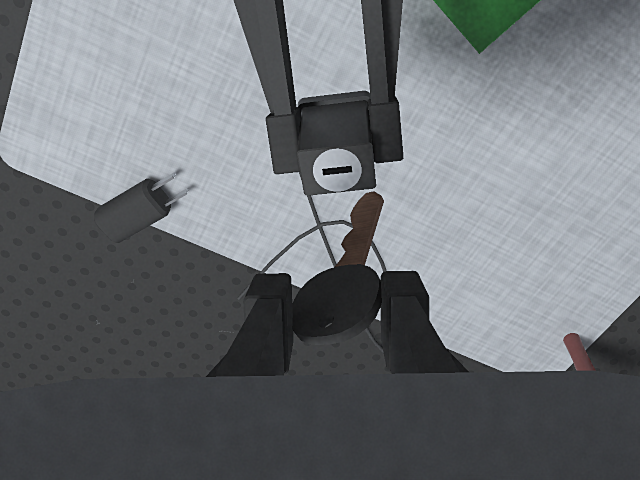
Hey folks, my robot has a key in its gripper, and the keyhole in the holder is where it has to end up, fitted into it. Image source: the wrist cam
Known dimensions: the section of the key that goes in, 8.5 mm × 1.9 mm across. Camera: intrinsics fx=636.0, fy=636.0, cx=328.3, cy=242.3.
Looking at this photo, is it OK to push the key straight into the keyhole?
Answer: No. Swing the key's rear end 15° right and 8° closer to the camera, pivoting on its leading end. Twist it 17° clockwise, as seen from its rear end. Move the key 9.6 mm left and 2.6 mm closer to the camera. Then guide it straight in.
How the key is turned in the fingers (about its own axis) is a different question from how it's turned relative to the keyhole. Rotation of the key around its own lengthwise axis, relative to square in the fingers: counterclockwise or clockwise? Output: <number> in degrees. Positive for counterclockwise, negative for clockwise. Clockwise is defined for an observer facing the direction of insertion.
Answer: 24
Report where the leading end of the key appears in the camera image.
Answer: [371, 194]
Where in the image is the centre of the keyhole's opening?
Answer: [337, 170]
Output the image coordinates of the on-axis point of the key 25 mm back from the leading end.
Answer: [351, 254]
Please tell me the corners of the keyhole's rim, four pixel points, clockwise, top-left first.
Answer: [321, 168], [351, 165], [352, 172], [322, 175]
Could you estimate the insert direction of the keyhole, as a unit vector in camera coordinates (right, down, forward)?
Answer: [0.01, -0.58, 0.82]
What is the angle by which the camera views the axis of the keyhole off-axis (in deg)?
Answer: 29
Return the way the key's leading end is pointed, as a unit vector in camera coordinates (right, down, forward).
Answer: [0.25, -0.67, 0.69]
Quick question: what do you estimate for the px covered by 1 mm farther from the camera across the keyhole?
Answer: 3.0
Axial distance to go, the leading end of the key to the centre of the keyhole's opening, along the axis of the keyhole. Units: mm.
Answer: 10.5 mm
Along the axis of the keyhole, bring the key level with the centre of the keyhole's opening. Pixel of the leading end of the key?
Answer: [369, 176]
